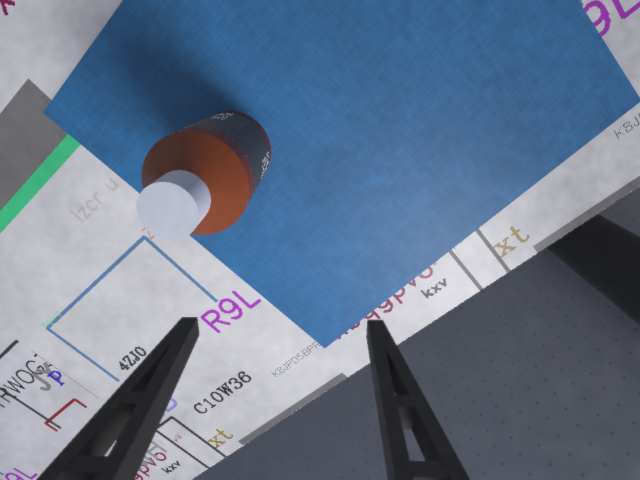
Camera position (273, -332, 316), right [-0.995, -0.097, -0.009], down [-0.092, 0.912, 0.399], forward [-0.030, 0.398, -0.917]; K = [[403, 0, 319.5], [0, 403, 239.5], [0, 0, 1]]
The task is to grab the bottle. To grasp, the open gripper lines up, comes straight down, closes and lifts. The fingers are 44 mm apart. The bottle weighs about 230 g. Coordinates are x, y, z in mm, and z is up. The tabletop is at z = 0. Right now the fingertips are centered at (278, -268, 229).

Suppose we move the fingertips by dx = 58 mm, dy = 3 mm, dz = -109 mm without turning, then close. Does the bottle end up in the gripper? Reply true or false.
true

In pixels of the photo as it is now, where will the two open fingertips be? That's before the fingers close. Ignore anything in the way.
(145, 194) and (231, 195)

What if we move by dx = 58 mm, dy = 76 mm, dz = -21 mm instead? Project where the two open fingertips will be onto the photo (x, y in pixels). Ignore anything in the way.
(67, 445) and (182, 447)

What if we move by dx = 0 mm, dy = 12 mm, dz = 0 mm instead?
(199, 361) and (360, 363)

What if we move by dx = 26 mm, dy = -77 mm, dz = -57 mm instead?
(161, 6) and (301, 7)

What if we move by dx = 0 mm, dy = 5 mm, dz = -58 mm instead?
(240, 249) and (350, 250)

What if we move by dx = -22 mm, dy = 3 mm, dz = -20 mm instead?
(288, 302) and (430, 303)

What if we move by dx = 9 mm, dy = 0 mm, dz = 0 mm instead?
(165, 323) and (334, 325)
